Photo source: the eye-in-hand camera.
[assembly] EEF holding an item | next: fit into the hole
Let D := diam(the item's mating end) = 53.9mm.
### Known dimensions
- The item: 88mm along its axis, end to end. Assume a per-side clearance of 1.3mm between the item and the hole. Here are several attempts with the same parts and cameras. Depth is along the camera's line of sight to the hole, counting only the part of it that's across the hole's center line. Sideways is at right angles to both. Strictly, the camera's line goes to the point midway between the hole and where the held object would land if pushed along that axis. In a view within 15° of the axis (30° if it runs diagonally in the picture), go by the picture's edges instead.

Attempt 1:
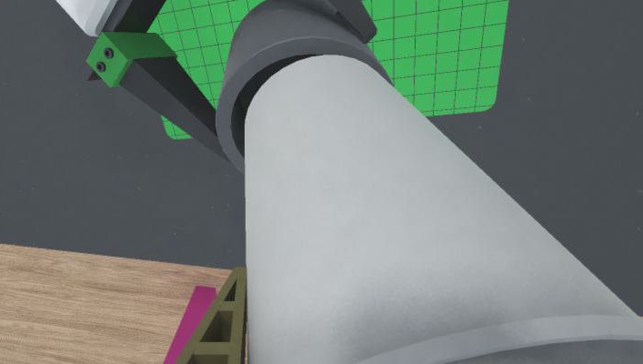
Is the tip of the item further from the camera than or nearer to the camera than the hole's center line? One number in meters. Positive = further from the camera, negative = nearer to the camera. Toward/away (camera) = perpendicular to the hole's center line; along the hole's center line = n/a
-0.002
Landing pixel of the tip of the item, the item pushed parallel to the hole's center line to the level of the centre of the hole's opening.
[317, 120]

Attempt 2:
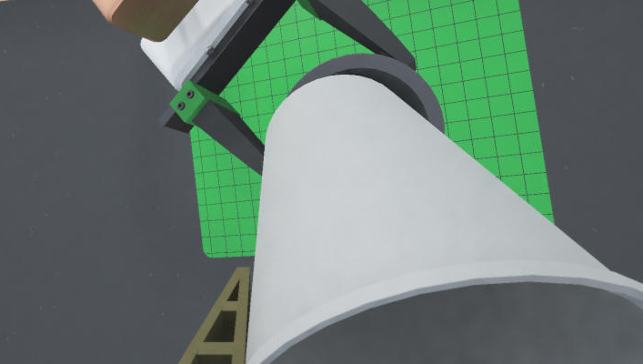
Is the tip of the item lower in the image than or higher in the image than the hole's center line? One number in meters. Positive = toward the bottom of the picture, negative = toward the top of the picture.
+0.001
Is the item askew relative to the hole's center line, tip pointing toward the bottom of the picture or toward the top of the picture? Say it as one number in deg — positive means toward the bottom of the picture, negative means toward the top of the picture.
-20
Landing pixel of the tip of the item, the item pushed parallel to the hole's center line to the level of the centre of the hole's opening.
[333, 140]

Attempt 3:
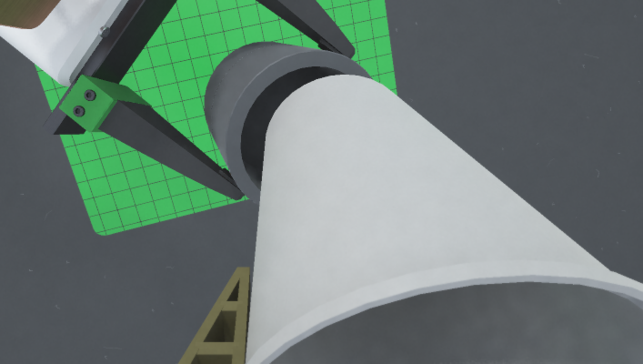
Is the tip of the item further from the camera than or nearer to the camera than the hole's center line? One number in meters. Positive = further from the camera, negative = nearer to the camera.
+0.005
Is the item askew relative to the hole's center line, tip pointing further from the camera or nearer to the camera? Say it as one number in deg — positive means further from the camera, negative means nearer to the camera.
+8
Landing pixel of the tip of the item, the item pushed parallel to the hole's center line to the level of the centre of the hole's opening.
[326, 137]

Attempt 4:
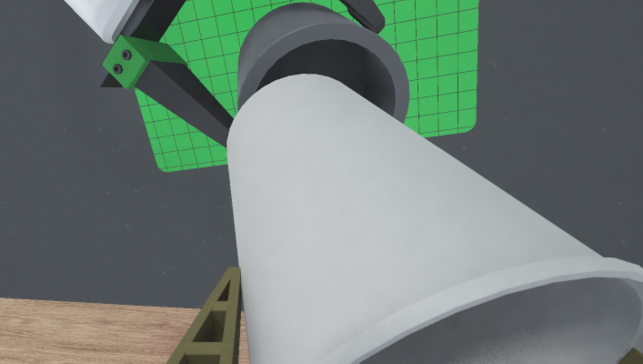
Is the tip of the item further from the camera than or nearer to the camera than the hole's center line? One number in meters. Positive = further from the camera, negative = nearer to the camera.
+0.002
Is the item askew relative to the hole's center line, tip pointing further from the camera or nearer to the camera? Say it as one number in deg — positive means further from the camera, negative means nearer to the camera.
-4
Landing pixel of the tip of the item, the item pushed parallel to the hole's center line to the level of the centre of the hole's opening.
[294, 131]

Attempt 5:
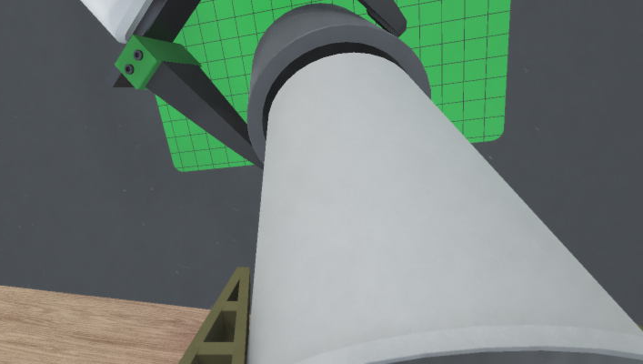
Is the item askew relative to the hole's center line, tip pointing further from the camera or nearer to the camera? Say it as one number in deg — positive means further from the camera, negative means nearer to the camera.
-7
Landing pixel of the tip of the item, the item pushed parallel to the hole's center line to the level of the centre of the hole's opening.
[339, 120]

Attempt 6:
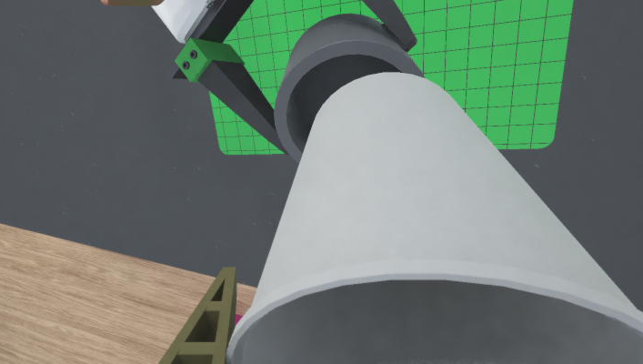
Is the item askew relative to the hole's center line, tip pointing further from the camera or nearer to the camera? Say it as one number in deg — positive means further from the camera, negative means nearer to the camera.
+2
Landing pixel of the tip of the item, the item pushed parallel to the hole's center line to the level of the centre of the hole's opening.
[374, 113]

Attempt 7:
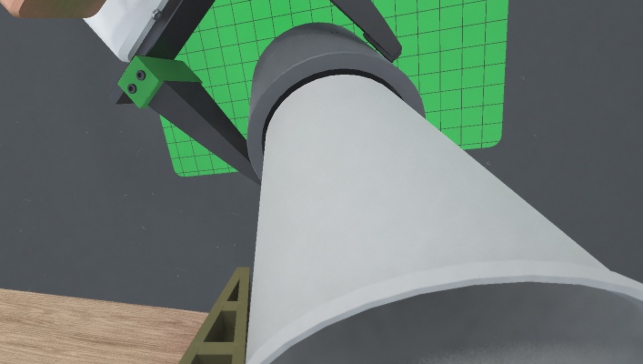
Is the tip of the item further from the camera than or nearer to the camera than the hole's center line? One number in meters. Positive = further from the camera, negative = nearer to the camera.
0.000
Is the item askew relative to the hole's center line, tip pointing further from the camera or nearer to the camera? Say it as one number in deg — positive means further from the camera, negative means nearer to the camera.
0
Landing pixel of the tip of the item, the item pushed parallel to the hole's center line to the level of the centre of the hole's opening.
[335, 141]

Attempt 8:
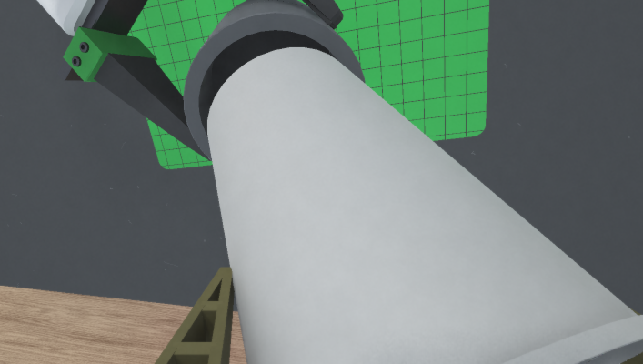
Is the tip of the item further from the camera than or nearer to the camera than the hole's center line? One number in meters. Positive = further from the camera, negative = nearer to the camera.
+0.001
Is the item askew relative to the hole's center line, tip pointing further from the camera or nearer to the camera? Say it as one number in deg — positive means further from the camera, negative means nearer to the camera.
-13
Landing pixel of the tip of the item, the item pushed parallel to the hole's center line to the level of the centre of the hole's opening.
[282, 111]
